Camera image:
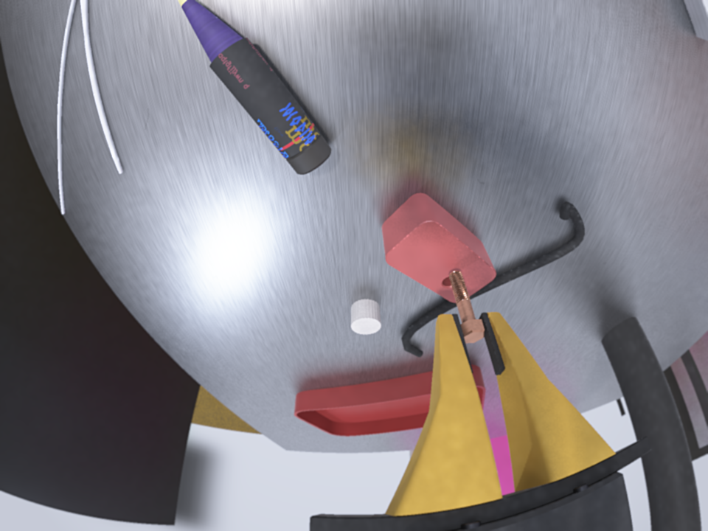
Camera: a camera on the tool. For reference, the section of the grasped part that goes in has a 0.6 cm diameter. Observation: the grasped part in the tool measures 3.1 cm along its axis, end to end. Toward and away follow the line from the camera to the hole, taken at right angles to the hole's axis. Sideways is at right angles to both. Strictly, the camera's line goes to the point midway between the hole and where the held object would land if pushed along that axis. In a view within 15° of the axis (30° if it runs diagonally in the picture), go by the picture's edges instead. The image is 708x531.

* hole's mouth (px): (449, 282)
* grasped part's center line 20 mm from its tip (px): (466, 313)
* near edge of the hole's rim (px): (448, 277)
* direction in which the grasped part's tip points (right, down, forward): [-0.01, -0.73, 0.68]
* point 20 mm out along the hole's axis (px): (460, 317)
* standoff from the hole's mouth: 3.0 mm
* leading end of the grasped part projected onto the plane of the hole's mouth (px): (453, 269)
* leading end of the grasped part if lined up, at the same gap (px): (451, 287)
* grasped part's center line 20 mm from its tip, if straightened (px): (466, 311)
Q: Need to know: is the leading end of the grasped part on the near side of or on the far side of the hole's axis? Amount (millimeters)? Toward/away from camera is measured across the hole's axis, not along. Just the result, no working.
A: 7.4 mm to the near side
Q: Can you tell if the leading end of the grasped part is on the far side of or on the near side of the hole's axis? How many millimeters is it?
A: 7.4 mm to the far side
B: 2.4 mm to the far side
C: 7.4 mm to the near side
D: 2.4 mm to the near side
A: C
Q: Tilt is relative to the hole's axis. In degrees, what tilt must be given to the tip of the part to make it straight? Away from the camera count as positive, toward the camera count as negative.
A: +3°
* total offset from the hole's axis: 8.2 mm
